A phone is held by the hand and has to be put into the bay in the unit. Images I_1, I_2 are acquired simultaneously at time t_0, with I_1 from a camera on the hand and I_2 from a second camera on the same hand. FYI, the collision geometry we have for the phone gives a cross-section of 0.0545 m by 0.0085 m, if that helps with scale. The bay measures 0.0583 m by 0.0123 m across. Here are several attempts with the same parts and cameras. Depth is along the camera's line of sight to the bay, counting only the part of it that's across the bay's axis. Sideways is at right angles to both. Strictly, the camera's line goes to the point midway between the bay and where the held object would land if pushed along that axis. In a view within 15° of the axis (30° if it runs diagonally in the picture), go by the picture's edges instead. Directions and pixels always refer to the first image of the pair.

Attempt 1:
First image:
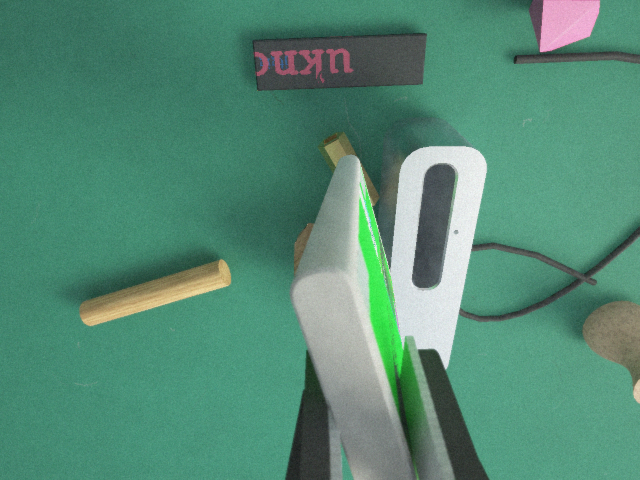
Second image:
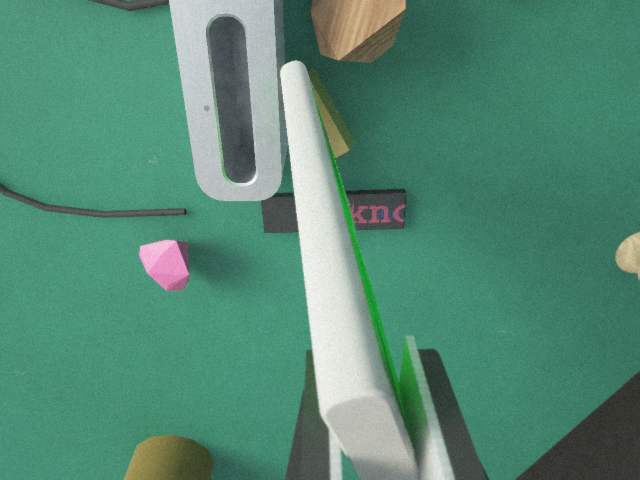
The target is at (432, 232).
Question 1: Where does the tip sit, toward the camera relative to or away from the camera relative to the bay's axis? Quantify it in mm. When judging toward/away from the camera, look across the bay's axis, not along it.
Toward, 19 mm
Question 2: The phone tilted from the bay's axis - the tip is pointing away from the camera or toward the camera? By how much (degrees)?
Away, 12.3°
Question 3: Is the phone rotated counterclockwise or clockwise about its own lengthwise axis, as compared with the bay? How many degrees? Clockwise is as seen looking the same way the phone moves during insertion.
Counterclockwise, 17.4°
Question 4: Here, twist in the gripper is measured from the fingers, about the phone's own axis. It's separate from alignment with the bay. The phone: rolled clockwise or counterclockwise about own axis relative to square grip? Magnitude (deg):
Counterclockwise, 16.9°

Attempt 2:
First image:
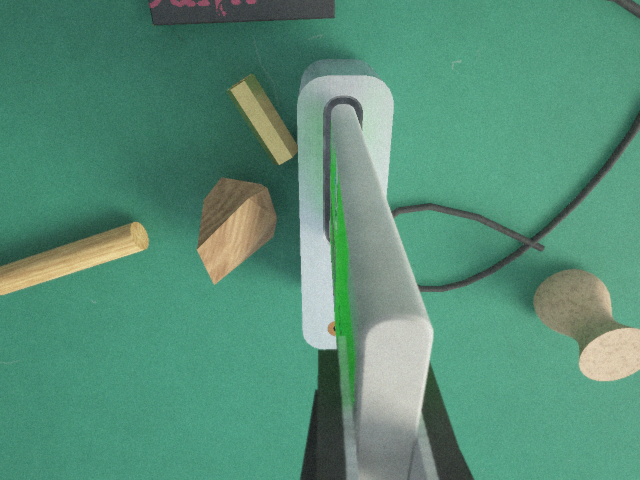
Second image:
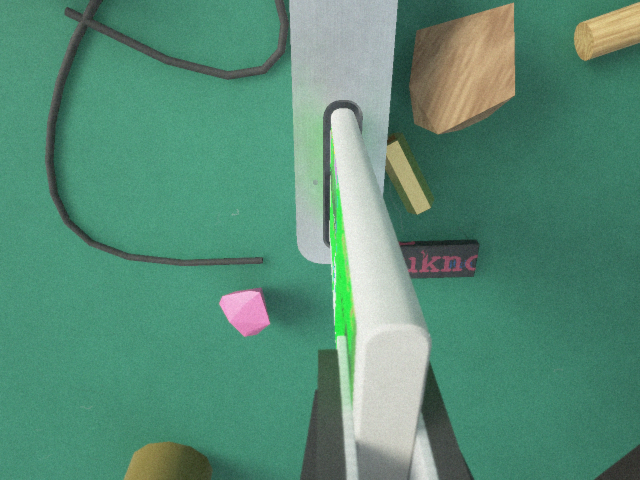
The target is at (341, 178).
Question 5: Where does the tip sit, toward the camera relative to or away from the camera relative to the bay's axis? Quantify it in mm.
0 mm
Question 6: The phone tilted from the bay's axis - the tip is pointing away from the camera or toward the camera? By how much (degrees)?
0.0°
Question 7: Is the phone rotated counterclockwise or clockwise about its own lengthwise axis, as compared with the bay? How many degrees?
0.0°
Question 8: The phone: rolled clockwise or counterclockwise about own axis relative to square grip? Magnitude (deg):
0.0°

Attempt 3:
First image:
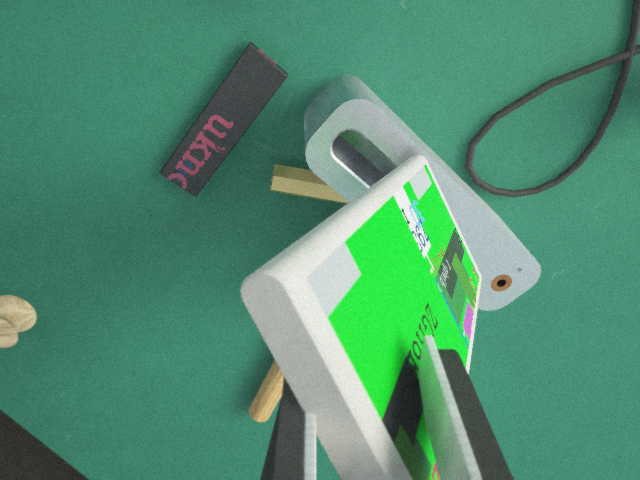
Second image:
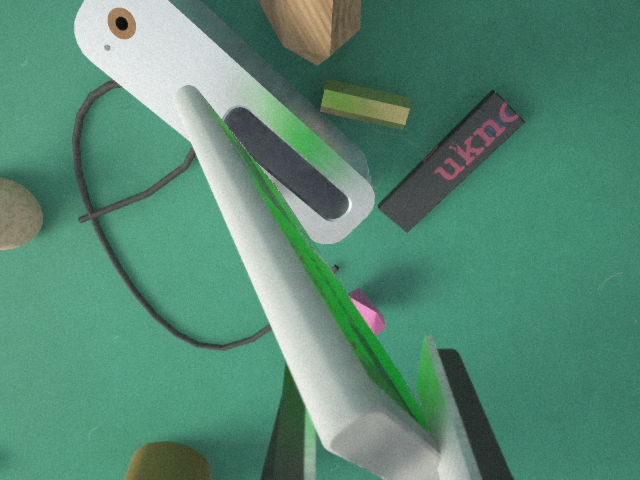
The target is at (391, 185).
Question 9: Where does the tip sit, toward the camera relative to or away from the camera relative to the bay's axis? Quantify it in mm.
Away, 17 mm
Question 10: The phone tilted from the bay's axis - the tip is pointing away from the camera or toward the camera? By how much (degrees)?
Away, 22.7°
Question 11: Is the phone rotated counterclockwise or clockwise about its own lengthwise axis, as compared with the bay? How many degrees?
Clockwise, 16.4°
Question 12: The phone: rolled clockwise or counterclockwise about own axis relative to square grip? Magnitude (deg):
Counterclockwise, 29.4°

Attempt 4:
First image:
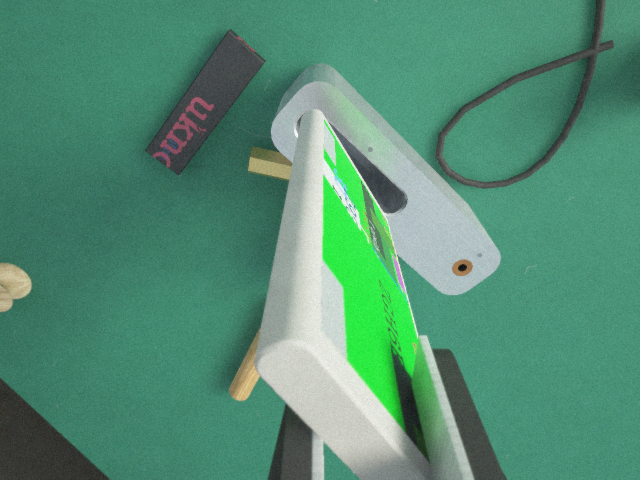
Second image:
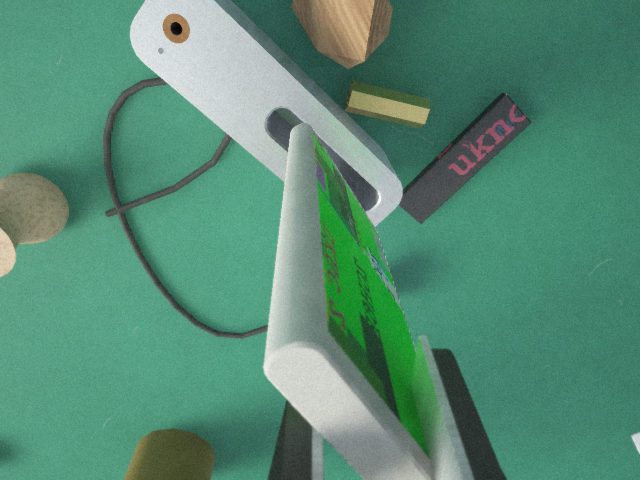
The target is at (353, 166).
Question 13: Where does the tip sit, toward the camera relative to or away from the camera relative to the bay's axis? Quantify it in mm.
Toward, 4 mm
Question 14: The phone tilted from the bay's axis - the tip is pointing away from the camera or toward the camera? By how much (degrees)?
Away, 0.1°
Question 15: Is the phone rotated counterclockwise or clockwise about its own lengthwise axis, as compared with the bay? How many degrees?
Clockwise, 14.8°
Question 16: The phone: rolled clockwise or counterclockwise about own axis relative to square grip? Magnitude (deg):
Counterclockwise, 31.9°

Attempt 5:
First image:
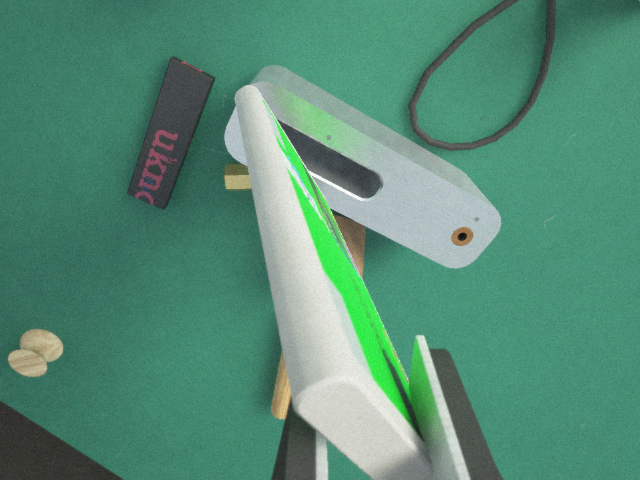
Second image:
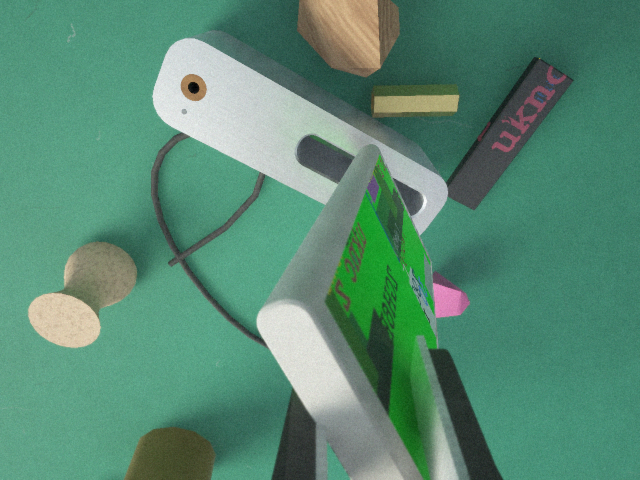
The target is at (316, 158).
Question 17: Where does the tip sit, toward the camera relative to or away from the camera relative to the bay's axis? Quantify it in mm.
Toward, 6 mm
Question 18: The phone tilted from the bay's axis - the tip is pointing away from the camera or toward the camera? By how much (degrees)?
Toward, 5.2°
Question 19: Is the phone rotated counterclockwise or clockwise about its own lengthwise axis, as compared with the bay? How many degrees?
Clockwise, 32.4°
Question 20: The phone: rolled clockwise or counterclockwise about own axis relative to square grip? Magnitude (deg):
Counterclockwise, 27.7°
